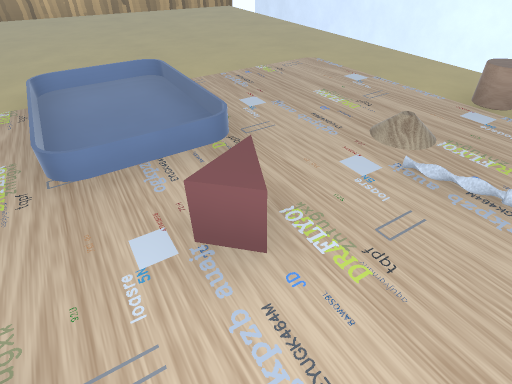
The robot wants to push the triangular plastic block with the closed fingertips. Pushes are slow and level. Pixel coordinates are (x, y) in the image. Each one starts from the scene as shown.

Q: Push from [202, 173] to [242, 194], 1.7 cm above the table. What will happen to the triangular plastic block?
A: It slides, and turns clockwise by about 25° (seen from above).

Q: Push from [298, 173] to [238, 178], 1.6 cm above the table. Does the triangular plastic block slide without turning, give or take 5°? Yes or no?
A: No

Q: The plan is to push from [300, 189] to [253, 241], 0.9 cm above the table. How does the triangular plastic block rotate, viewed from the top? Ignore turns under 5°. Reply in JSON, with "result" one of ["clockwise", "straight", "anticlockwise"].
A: {"result": "clockwise"}

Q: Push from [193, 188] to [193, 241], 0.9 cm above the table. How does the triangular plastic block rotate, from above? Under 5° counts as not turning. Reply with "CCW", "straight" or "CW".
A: CCW

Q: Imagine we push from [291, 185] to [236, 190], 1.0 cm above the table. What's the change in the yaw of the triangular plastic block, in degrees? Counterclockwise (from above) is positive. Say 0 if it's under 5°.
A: 36

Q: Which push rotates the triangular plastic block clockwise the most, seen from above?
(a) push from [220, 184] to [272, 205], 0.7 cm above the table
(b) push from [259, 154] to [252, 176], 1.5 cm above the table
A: (a)

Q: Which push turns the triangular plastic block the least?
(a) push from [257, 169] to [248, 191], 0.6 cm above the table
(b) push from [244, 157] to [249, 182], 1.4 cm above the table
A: (a)
